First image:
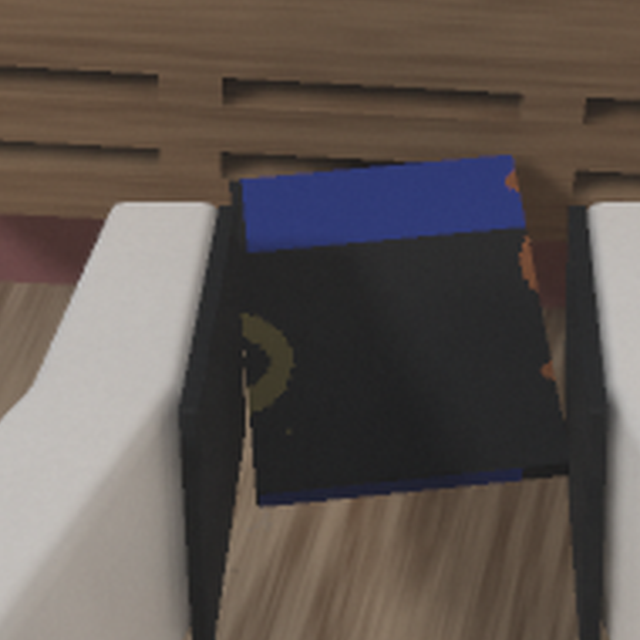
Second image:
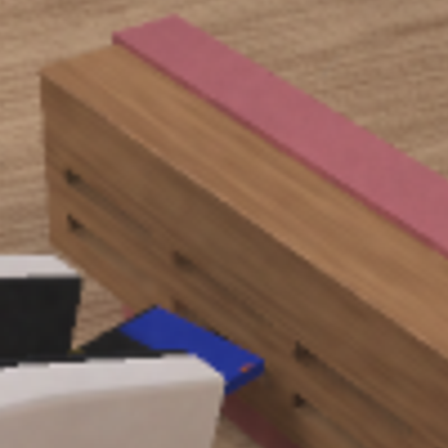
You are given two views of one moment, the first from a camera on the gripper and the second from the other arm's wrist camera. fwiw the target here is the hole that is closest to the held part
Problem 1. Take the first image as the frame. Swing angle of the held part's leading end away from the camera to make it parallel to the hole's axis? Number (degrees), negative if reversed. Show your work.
Leading end at [371, 174]
30 mm back along its center line: [411, 463]
If it were straight, that would be at [363, 447]
The difference has a component of 18.7 px away from the camera
At about 8.5 px/mm, that's 18.7 / 8.5 = 2.2 mm
Its back end leans asin(2.2 / 30) = 4° that way, so its leading end points toward the camera
Answer: +4
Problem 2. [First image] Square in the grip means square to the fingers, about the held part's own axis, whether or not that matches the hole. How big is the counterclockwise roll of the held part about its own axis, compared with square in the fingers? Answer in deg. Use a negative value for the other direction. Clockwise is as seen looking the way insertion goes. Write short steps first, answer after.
Across its leading end, its midline runs from [229, 187] to [511, 161]
Square in the fingers, that would run from [229, 187] to [511, 160]
So it's rolled about 0°
Answer: 0
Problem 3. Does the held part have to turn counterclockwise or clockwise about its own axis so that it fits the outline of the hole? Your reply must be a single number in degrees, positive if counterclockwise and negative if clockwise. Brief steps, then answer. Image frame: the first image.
Across its leading end, its midline runs from [229, 187] to [511, 161]
Matched to the hole, that would run from [229, 179] to [510, 168]
So it's rolled about 5° counterclockwise
Answer: -5
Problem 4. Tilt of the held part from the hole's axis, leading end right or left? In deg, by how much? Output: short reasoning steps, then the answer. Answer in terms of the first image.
Leading end at [371, 174]
30 mm back along its center line: [411, 463]
If it were straight, that would be at [363, 447]
The difference has a component of 48.6 px right
At about 13.15 px/mm, that's 48.6 / 13.15 = 3.7 mm
Its back end leans asin(3.7 / 30) = 7° that way, so its leading end points left
Answer: left, 7°
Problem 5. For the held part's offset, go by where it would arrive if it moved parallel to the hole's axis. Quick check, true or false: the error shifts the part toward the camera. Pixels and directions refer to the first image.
True
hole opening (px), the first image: [367, 173]
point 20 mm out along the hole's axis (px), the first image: [362, 345]
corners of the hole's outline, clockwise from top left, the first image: [221, 151], [514, 167], [511, 193], [220, 179]
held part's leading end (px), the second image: [209, 336]
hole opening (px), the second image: [220, 342]
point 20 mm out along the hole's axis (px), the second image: [104, 387]
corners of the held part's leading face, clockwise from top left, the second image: [155, 303], [264, 359], [266, 371], [157, 315]
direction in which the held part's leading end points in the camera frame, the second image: [0.75, -0.46, 0.47]
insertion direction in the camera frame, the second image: [0.83, -0.35, 0.43]
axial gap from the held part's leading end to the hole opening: 2.2 mm
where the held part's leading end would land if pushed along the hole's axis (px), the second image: [221, 331]
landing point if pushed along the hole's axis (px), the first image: [371, 156]
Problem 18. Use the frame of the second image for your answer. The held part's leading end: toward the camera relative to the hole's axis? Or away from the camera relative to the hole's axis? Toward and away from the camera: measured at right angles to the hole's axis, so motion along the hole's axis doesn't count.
toward
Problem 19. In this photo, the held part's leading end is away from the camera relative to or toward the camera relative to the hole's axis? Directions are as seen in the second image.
toward
